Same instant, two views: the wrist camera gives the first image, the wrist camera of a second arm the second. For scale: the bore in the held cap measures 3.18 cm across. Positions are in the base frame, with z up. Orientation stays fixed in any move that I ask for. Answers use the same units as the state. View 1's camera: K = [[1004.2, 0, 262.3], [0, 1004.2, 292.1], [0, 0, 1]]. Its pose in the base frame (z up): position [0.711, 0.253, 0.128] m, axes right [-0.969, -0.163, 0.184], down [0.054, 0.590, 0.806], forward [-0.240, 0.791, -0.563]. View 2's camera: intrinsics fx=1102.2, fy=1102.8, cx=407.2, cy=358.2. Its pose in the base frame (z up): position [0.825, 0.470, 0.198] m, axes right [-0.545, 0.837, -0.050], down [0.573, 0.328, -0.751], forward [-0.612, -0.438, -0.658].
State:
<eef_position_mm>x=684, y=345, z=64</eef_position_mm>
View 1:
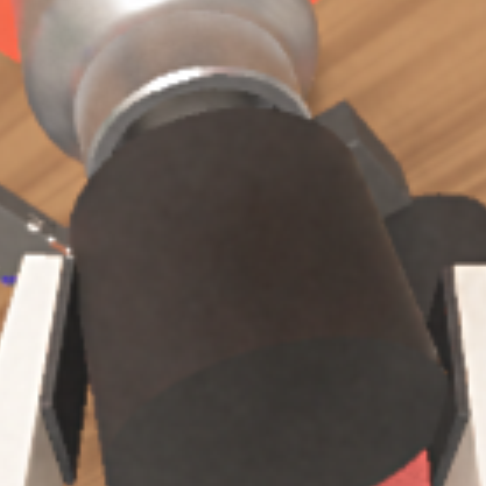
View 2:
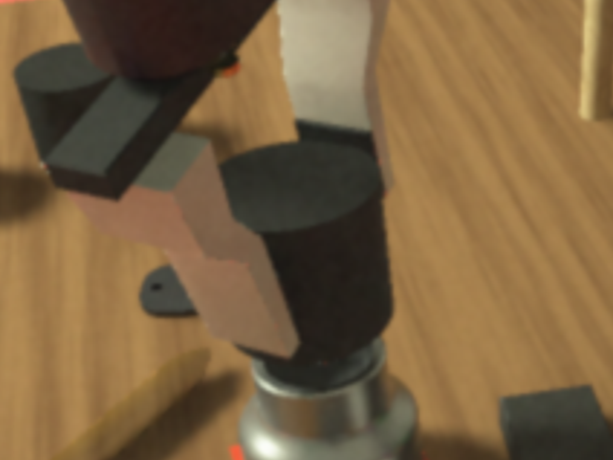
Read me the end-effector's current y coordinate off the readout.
345 mm
